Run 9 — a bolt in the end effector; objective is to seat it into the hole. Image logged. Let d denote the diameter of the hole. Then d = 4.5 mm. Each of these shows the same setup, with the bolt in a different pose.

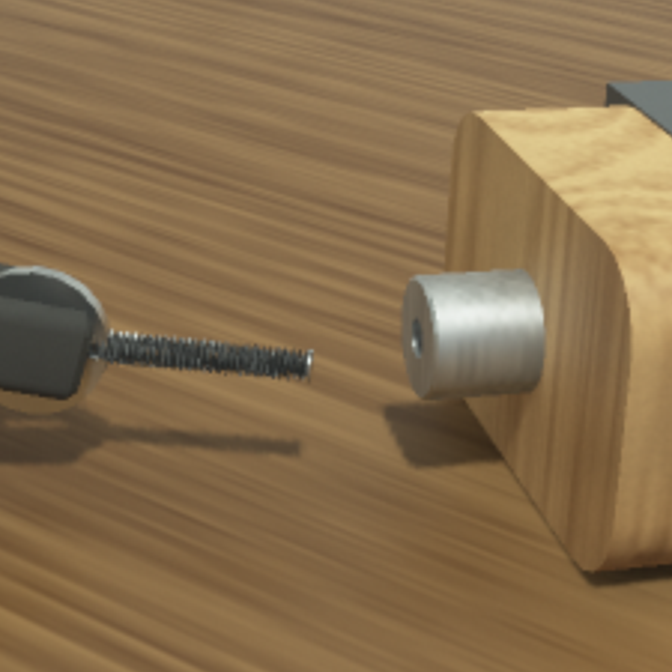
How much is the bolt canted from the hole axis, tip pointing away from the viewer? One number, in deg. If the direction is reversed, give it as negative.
-17

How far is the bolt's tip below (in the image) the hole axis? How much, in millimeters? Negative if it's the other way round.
2.3

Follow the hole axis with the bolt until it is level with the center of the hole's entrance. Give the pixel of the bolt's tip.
(414, 358)

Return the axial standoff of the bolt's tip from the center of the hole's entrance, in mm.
12.0 mm

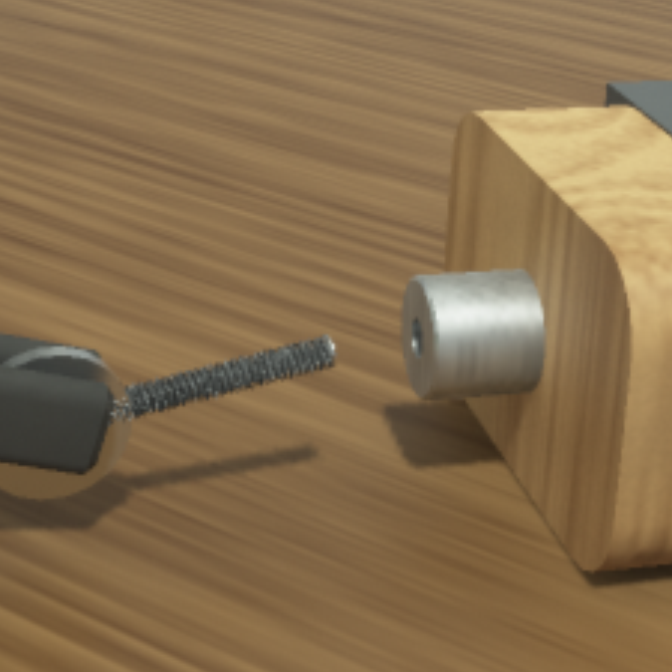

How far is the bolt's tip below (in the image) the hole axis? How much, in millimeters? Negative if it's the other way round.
0.7

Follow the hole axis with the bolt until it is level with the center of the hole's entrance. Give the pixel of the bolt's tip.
(423, 344)

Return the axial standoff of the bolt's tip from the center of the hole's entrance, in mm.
10.6 mm

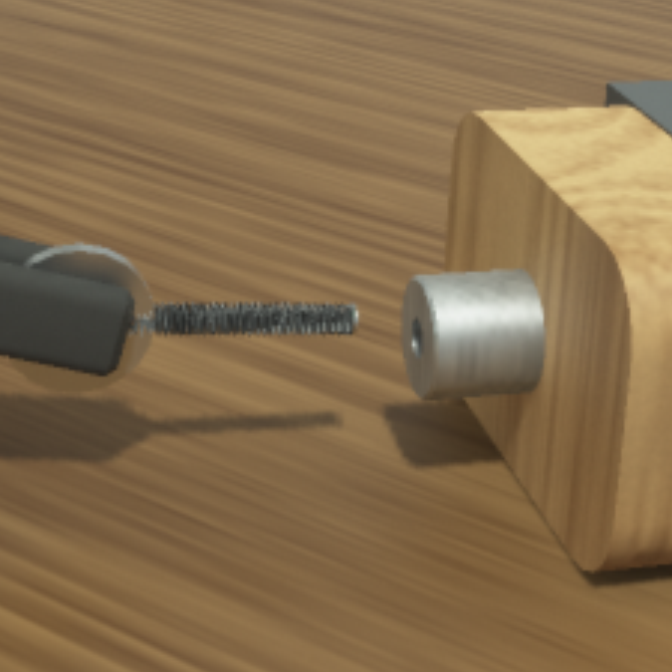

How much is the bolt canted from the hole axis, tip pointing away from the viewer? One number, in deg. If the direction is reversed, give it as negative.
-1

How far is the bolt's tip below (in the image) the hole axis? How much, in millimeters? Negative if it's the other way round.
-2.6

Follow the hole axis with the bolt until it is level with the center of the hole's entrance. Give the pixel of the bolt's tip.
(404, 316)

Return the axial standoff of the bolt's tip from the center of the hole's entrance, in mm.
6.1 mm

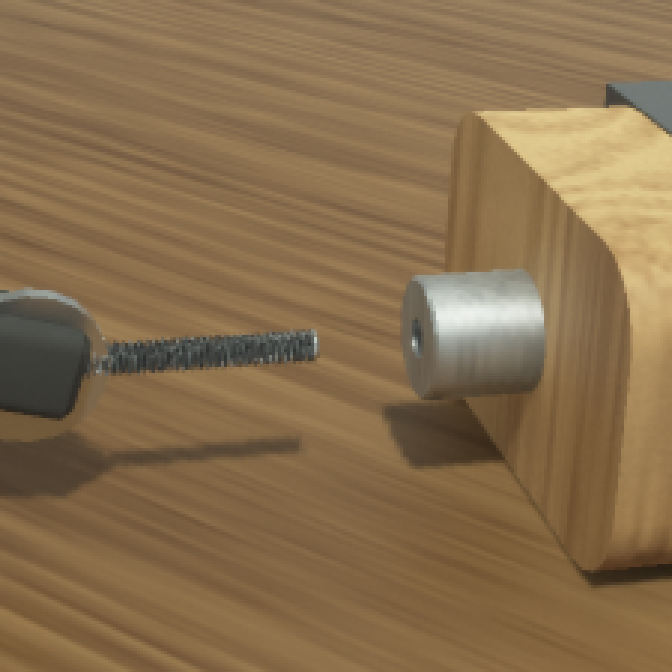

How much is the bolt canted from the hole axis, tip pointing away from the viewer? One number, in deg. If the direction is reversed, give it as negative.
0

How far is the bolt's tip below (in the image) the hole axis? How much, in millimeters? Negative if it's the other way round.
0.0

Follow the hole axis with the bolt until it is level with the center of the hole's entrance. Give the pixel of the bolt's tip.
(417, 338)

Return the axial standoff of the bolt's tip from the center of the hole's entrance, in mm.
12.0 mm

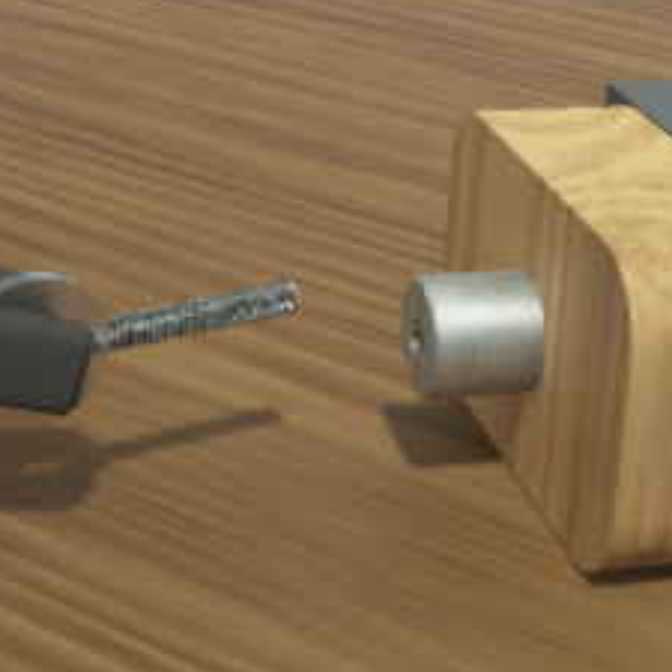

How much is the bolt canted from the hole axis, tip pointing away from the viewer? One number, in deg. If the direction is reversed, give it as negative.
16

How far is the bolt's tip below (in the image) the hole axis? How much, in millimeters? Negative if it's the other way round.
-5.5

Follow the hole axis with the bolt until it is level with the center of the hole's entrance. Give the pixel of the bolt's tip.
(402, 290)

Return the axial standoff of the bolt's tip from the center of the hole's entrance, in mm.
13.3 mm

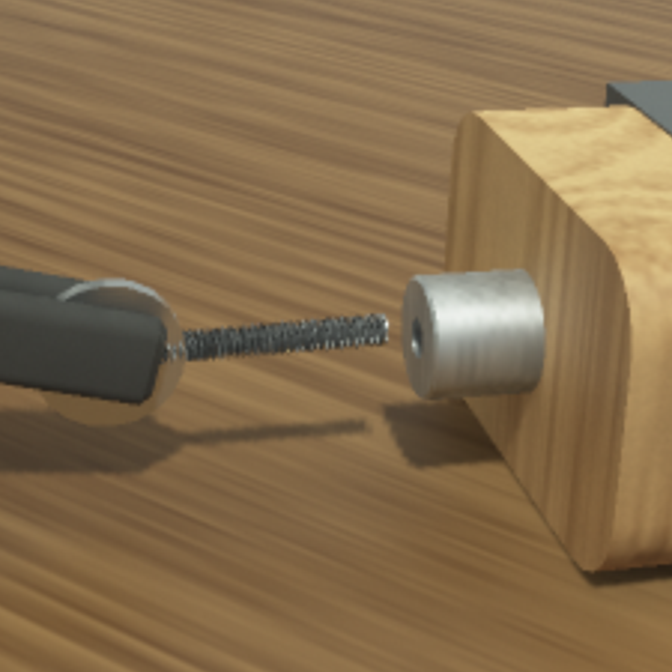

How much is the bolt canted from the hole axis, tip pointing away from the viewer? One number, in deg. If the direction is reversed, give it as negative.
-3

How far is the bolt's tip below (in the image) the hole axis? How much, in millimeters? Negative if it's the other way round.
-1.3

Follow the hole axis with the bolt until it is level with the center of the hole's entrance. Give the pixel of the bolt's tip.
(409, 327)

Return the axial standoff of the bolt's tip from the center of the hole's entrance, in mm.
2.9 mm

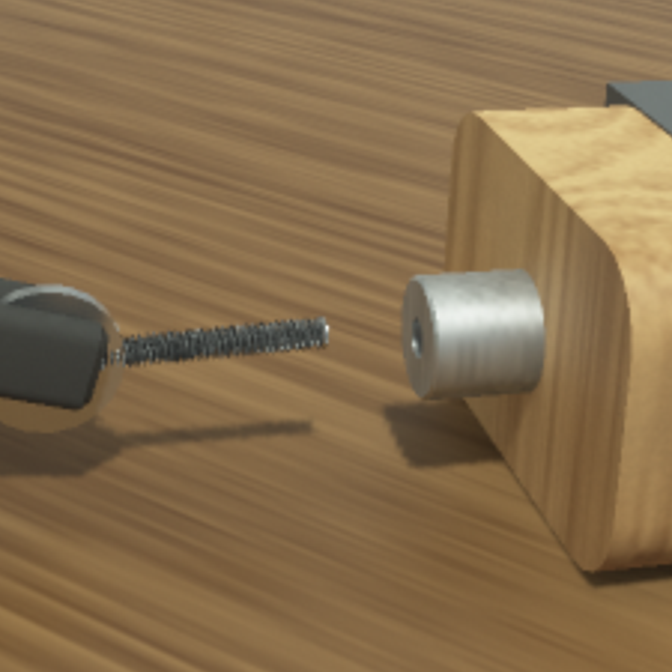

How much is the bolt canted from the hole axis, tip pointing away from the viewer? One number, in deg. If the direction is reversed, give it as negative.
-3

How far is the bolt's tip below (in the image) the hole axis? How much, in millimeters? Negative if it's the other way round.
-1.4

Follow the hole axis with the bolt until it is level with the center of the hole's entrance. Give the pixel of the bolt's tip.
(405, 327)

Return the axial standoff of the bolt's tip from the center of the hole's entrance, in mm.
9.5 mm
